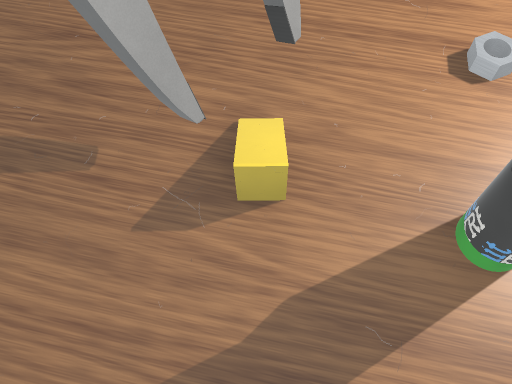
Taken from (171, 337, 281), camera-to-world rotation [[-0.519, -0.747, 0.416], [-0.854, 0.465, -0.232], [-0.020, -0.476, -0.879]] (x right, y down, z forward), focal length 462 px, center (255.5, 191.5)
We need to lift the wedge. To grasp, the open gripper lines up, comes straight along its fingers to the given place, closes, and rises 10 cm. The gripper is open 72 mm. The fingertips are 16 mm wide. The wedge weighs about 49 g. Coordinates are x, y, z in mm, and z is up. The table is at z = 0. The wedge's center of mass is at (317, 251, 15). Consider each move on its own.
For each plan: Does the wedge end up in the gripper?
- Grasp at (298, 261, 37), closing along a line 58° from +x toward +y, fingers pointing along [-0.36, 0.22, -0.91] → Yes.
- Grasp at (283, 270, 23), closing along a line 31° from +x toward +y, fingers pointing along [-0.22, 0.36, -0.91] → No.
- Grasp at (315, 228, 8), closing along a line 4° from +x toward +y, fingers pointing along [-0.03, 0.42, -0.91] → No.
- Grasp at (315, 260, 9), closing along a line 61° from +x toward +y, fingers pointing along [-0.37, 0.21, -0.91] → Yes.
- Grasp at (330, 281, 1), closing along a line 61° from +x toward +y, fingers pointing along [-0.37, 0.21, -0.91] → No.
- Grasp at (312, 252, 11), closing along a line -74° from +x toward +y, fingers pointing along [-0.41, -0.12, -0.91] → Yes.
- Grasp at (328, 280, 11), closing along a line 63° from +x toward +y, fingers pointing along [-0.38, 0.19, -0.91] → No.
